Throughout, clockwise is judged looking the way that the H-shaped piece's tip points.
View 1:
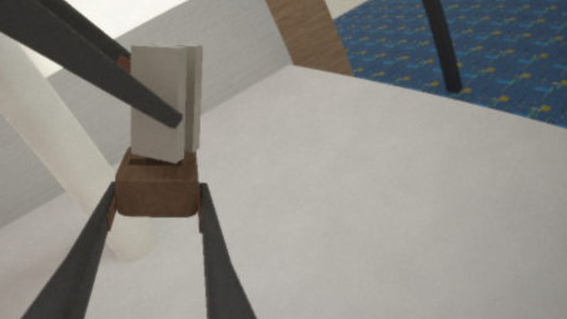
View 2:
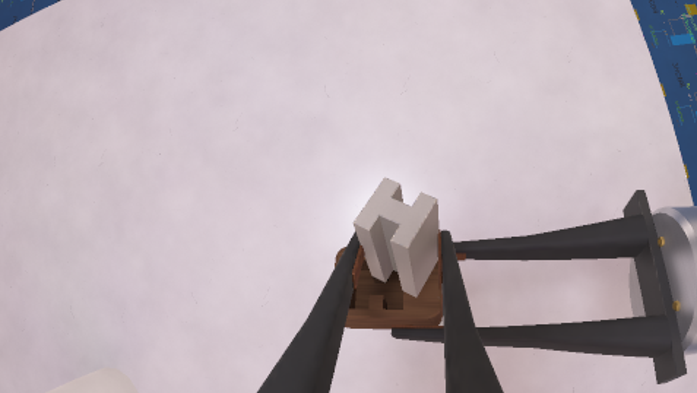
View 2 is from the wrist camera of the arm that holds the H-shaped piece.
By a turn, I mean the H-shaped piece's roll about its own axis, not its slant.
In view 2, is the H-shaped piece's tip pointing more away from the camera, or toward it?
Away

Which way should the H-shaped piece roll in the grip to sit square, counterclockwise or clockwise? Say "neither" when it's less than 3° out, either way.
Counterclockwise
